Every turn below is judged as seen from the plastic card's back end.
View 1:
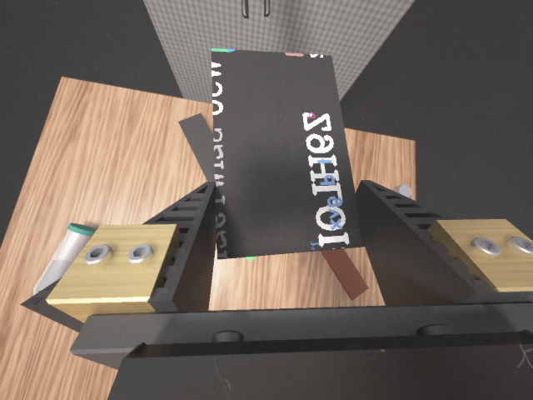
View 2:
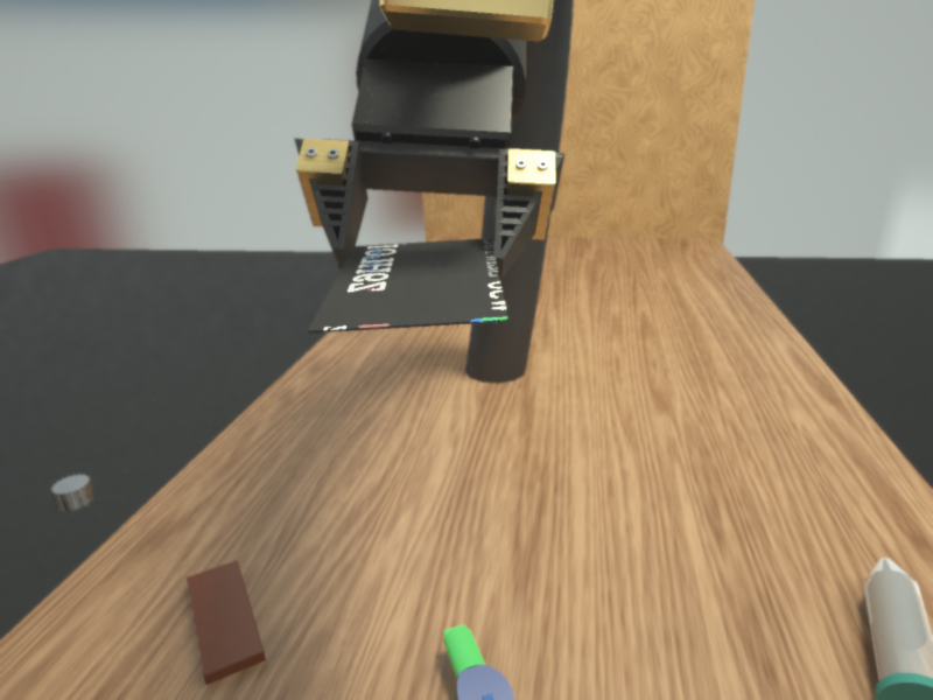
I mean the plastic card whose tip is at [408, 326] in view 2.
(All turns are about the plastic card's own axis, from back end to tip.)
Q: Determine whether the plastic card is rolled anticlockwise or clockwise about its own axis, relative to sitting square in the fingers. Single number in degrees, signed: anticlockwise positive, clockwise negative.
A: -6

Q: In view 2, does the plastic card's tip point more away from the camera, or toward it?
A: toward

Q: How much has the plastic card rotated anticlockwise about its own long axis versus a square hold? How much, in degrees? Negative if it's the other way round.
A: -6
